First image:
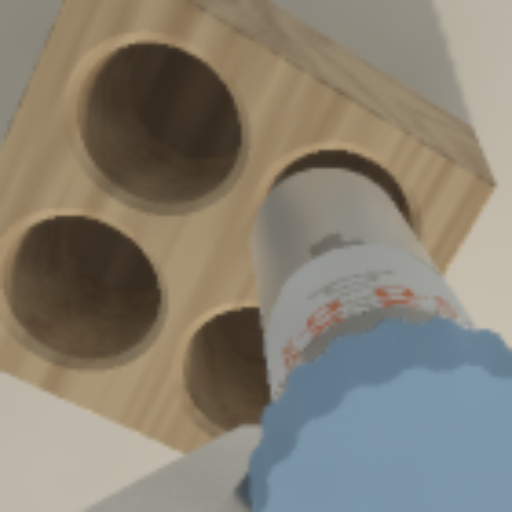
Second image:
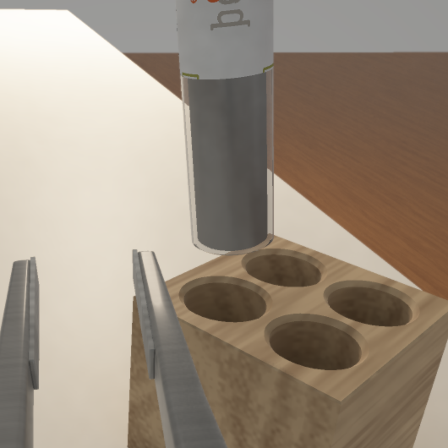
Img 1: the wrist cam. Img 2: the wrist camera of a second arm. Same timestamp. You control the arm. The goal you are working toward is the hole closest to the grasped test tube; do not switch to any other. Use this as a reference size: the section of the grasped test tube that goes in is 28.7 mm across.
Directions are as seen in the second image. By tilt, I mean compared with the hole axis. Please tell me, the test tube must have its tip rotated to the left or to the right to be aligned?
To the left.

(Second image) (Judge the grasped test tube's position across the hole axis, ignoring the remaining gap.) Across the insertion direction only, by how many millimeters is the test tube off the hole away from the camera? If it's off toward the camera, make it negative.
-2.9 mm
